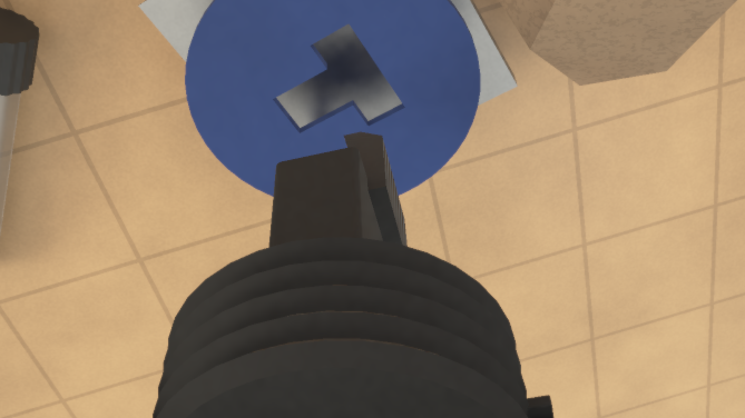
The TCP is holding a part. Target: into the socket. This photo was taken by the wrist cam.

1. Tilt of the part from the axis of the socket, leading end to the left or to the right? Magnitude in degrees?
Left, 1 degree
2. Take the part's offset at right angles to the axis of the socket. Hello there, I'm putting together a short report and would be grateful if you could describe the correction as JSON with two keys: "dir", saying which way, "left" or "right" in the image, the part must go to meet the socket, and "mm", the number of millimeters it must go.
{"dir": "left", "mm": 2.2}
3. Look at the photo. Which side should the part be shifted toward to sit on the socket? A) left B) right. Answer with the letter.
A
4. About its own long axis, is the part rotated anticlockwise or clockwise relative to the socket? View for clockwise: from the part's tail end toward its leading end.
Clockwise
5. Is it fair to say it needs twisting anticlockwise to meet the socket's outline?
Yes
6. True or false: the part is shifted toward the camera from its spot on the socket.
False
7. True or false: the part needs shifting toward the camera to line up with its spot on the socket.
True
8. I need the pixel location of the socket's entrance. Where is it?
(331, 92)
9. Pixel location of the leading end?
(340, 158)
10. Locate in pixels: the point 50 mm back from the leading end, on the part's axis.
(342, 368)
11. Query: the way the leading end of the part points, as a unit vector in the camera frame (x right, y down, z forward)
[-0.01, -0.65, 0.76]
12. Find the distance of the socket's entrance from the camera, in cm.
16.5 cm
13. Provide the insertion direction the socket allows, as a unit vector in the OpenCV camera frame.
[0.01, -0.65, 0.76]
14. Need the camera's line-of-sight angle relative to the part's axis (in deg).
37 degrees
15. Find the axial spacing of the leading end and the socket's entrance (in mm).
18.5 mm
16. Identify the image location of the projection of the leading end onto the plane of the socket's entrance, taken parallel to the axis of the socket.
(341, 106)
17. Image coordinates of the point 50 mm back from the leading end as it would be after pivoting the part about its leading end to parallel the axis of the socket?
(336, 366)
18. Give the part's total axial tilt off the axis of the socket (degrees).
1 degree
